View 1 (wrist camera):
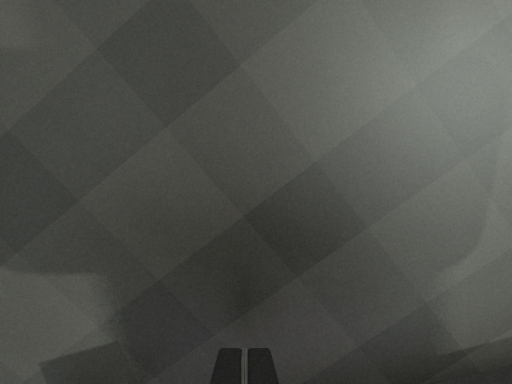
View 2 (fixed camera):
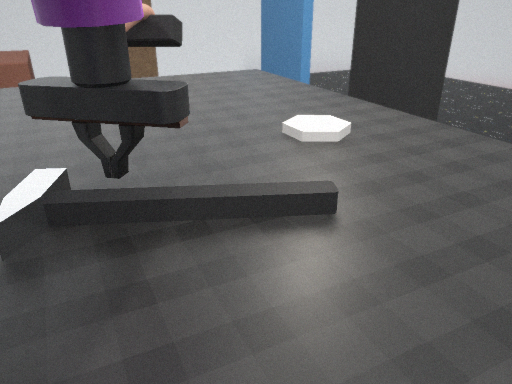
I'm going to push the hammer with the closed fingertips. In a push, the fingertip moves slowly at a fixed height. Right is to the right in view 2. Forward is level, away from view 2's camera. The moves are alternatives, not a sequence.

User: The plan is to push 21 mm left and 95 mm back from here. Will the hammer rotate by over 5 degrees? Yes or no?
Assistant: Yes

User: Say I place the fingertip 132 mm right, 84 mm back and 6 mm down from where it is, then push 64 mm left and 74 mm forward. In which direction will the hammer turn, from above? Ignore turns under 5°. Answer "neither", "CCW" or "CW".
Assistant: CCW

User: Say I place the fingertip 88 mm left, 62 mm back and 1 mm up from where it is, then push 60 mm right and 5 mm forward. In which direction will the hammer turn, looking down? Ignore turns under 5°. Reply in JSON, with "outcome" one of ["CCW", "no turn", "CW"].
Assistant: {"outcome": "CCW"}
